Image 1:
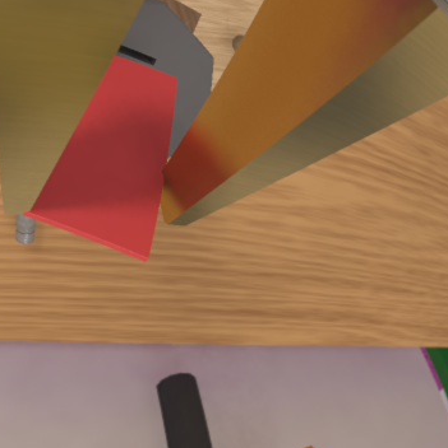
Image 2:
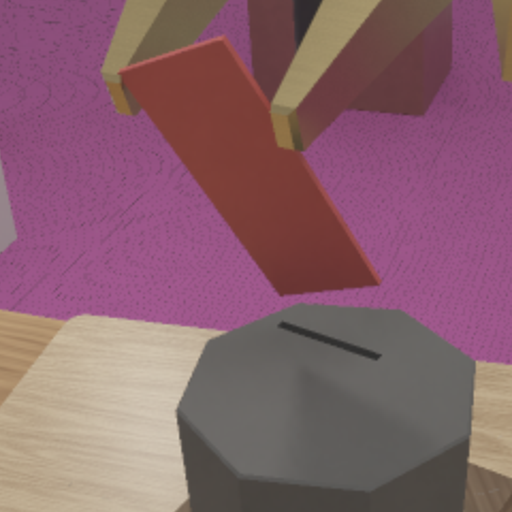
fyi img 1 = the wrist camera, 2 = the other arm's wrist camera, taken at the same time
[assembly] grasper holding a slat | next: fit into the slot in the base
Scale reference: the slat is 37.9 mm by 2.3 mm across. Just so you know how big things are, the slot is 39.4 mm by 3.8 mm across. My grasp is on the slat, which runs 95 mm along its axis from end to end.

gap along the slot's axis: 20.9 mm
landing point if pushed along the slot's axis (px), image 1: (120, 49)
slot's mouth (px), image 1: (117, 47)
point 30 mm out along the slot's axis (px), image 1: (137, 69)
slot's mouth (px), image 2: (328, 340)
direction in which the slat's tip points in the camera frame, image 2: [0.50, 0.64, 0.58]
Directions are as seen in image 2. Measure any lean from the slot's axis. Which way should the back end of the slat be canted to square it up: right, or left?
It should be canted right.
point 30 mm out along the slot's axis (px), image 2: (325, 262)
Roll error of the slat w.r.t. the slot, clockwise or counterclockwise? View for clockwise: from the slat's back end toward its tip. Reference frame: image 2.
counterclockwise
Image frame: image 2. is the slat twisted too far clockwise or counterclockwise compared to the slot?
counterclockwise
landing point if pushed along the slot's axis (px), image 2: (331, 342)
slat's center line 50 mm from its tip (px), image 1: (115, 135)
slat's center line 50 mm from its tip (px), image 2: (252, 174)
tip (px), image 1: (133, 63)
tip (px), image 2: (329, 288)
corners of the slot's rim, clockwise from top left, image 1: (78, 29), (156, 59), (153, 65), (76, 37)
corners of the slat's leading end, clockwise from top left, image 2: (282, 291), (381, 280), (379, 286), (280, 296)
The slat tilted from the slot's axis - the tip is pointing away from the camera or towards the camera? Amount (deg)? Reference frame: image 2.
away, 9 degrees
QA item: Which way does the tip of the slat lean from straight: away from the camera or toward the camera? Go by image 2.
The tip leans 9° away from the camera.
